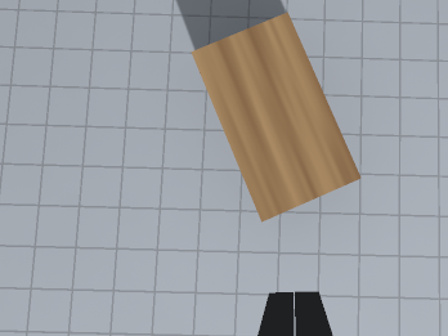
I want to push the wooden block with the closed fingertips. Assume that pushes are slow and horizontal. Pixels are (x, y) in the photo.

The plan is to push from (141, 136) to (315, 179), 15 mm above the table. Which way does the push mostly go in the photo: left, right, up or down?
right

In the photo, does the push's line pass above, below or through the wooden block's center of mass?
Below it

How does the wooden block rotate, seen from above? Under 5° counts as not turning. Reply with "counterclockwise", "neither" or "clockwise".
counterclockwise
